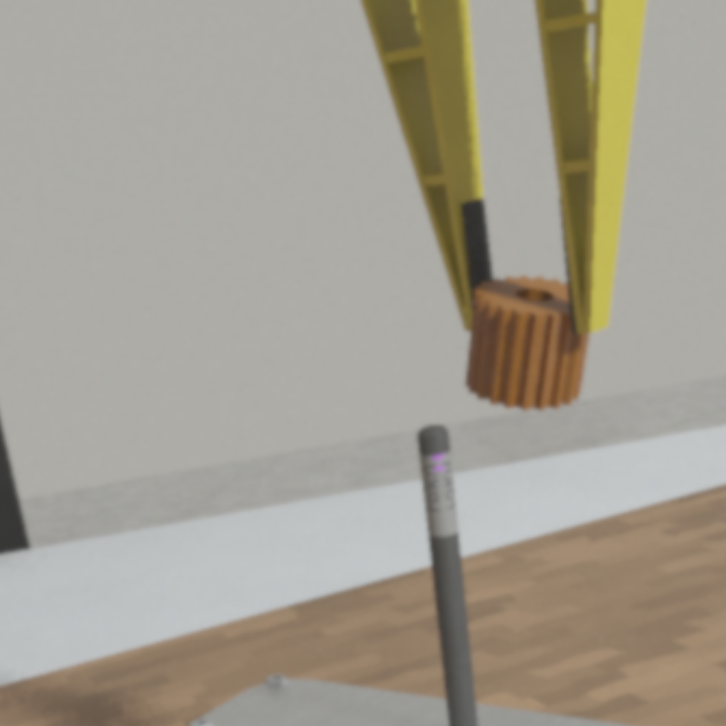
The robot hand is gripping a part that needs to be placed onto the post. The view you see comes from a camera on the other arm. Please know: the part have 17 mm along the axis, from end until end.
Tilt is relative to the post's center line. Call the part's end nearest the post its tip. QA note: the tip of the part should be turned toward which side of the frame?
Right
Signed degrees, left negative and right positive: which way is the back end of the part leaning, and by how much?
+11°
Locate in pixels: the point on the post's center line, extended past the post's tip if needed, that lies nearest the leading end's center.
(430, 410)
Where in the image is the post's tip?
(432, 427)
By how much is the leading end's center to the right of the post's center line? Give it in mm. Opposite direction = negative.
17
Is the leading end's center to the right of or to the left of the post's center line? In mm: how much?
right, 17 mm
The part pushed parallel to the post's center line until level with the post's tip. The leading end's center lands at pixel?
(523, 404)
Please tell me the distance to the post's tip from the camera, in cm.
25.7 cm
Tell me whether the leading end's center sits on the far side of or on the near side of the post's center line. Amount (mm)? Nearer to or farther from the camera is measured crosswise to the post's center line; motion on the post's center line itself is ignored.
far side, 10 mm
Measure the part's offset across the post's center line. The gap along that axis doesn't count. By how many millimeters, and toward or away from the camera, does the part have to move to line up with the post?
10 mm toward the camera.
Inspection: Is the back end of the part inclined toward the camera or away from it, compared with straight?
The back end is inclined 12° toward the camera.
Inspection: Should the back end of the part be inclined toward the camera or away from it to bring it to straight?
The back end should be inclined 12° away from the camera.
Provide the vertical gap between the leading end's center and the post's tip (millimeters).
3 mm
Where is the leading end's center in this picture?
(522, 387)
